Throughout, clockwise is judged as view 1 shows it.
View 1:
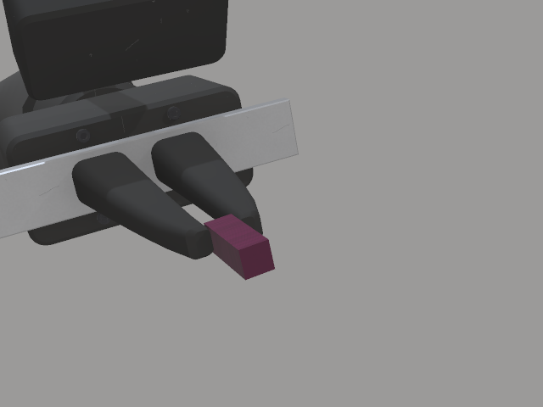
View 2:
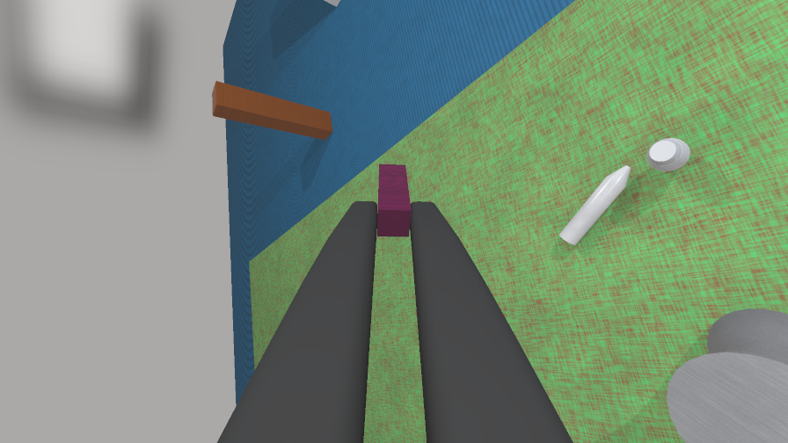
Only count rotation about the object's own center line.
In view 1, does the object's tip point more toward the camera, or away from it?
Toward
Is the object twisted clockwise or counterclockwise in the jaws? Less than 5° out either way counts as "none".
none
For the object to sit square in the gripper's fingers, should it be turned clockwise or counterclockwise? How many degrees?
Clockwise, 2°
